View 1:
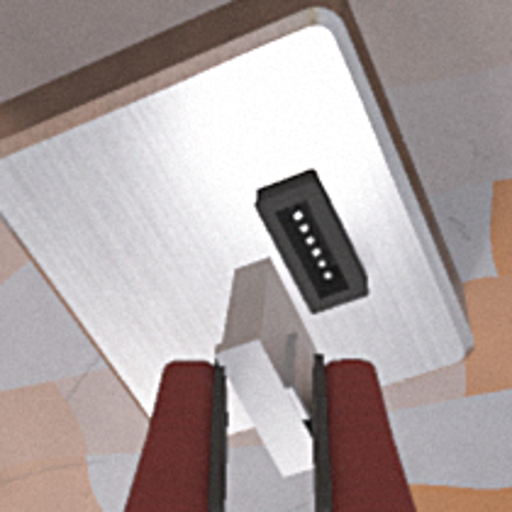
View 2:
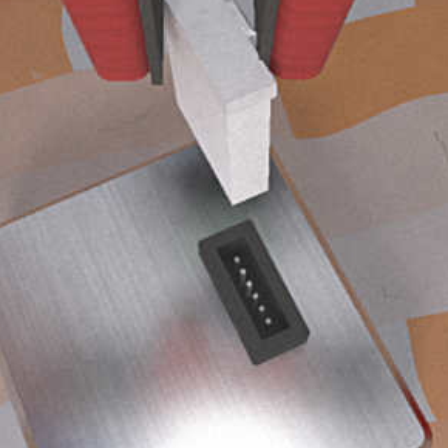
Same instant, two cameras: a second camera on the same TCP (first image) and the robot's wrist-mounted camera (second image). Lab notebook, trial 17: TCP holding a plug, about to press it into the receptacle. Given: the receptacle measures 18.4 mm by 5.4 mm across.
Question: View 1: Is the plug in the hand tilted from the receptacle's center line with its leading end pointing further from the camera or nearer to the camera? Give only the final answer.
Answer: further
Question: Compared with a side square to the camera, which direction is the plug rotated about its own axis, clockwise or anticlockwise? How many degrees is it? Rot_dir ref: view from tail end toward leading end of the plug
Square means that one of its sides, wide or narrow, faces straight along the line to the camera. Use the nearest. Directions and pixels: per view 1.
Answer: anticlockwise, 28°
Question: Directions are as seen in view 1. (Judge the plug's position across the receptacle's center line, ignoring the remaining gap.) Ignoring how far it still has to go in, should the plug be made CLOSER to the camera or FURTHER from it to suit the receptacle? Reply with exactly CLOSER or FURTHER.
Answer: FURTHER
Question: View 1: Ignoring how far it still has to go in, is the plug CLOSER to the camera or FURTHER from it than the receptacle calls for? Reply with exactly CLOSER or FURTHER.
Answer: CLOSER
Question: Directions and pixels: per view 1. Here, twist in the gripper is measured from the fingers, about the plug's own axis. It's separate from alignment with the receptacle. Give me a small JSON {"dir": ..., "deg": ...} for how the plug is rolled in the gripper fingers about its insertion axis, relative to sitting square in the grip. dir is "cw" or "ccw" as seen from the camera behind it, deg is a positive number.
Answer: {"dir": "ccw", "deg": 24}
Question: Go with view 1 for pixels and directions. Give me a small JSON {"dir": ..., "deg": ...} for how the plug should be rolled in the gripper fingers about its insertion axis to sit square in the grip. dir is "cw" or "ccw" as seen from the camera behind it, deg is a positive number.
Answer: {"dir": "cw", "deg": 24}
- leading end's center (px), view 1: x=280, y=316
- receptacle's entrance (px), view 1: x=313, y=251
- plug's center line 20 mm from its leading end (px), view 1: x=271, y=408
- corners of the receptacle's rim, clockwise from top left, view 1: x=274, y=212, x=306, y=200, x=350, y=288, x=319, y=299
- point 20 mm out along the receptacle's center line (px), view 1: x=314, y=329
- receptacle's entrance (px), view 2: x=252, y=287
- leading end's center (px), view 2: x=221, y=146
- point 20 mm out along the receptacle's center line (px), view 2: x=257, y=242
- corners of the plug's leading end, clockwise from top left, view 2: x=177, y=105, x=210, y=91, x=268, y=191, x=232, y=206
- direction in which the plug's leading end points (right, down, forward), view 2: [0.07, 0.39, 0.92]
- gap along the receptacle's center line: 30 mm
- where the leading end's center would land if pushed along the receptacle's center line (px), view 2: x=223, y=234
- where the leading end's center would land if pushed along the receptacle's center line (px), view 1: x=283, y=198
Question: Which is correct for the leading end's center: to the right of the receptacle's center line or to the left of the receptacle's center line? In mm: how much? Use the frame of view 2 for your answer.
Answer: left, 5 mm
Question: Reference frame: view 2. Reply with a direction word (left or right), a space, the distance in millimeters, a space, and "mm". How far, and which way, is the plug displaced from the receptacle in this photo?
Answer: left 5 mm
